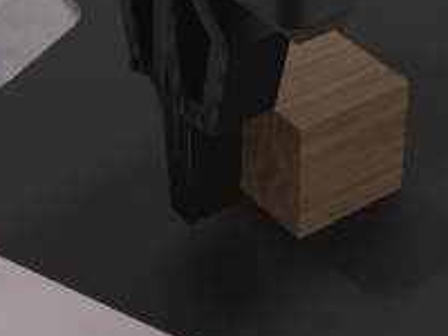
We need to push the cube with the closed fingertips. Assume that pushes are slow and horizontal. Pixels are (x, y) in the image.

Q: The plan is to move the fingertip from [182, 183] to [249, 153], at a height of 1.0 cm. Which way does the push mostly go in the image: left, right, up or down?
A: right

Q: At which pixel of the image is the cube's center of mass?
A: [311, 127]

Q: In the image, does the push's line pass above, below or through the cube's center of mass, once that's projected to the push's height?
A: Above it

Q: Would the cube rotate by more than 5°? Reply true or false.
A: true
